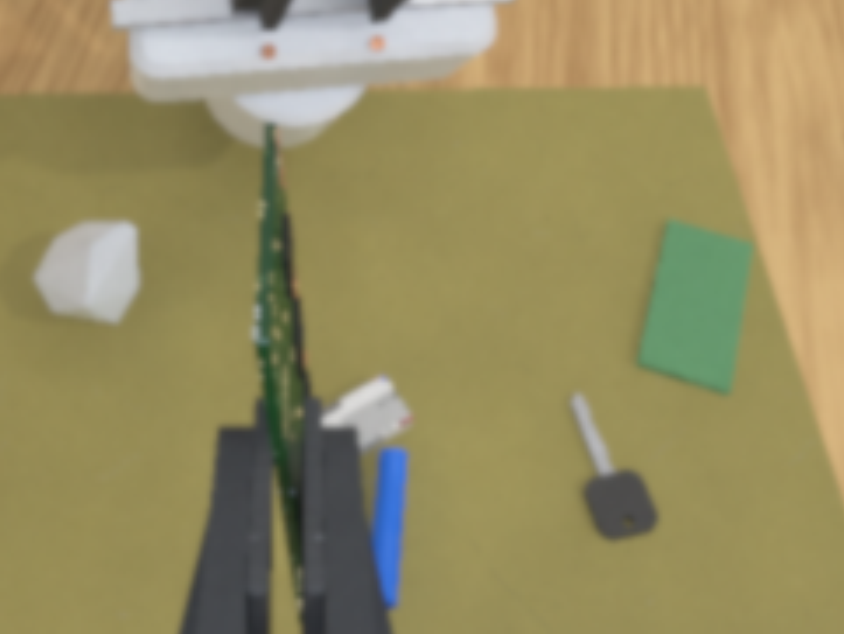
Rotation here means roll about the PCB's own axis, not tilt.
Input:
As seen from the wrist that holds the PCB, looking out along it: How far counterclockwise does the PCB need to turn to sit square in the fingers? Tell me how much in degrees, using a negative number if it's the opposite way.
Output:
-6

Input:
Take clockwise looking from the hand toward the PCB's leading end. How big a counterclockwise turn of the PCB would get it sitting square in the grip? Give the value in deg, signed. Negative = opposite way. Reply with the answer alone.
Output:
-6
